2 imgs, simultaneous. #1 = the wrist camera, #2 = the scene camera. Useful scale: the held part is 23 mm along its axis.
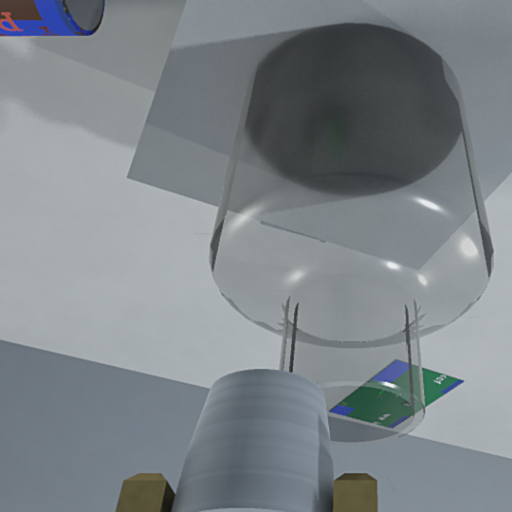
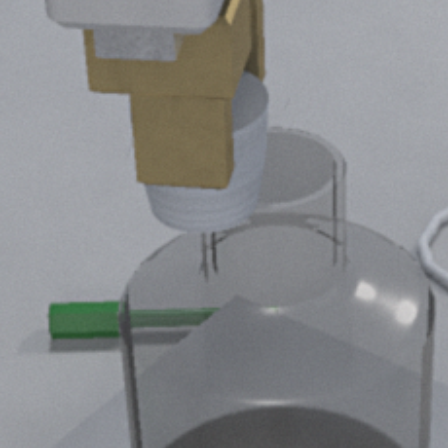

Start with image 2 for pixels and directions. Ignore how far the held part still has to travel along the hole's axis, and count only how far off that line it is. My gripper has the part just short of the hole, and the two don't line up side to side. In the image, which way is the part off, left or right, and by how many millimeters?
Left, 14 mm
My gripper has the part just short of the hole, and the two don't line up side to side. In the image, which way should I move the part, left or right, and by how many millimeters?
Right, 14 mm
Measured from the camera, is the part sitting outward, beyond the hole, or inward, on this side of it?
Inward
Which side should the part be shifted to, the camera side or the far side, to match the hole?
The far side, 13 mm.
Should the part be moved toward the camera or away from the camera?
away from the camera
